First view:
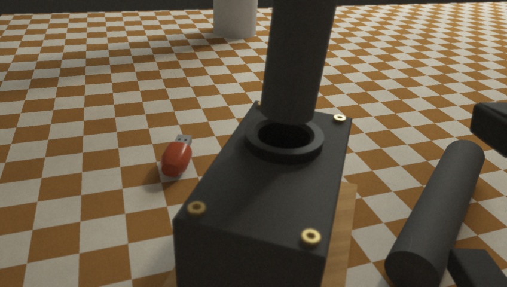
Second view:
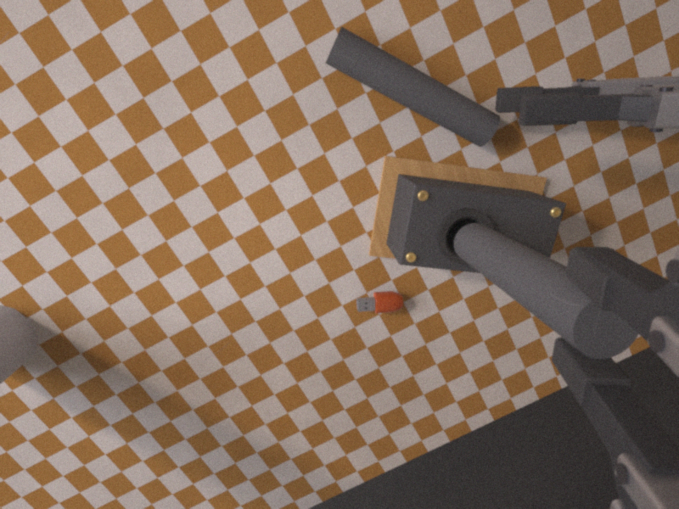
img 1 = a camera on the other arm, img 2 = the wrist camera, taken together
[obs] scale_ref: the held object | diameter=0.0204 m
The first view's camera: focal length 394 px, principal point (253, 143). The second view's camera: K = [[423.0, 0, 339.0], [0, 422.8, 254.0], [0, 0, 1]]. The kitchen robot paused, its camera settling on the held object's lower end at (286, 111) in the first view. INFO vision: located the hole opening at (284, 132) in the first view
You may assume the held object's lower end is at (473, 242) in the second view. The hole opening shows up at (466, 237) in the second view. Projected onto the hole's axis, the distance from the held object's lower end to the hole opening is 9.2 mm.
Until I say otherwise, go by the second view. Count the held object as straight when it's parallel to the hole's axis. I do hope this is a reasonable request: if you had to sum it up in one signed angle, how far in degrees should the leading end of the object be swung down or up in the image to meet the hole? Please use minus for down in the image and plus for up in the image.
+3°
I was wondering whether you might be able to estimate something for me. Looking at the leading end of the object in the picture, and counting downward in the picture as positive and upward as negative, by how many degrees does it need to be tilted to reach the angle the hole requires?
-3°
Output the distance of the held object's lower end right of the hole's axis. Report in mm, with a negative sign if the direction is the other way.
0.0
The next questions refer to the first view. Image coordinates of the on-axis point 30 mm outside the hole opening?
(292, 58)
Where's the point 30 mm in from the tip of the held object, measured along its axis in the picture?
(299, 32)
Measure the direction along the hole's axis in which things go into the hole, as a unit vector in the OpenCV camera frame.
[-0.06, 0.85, 0.53]
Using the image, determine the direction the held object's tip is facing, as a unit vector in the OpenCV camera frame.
[-0.10, 0.84, 0.53]
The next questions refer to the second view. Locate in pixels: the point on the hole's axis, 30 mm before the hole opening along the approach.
(489, 254)
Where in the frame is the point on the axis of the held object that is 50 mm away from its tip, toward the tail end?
(518, 271)
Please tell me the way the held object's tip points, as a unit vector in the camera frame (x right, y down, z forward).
[-0.07, -0.26, 0.96]
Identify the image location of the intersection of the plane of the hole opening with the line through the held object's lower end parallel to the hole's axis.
(466, 237)
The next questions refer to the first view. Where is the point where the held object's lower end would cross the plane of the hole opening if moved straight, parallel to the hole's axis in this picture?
(284, 132)
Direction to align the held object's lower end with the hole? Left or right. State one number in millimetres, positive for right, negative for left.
0.0
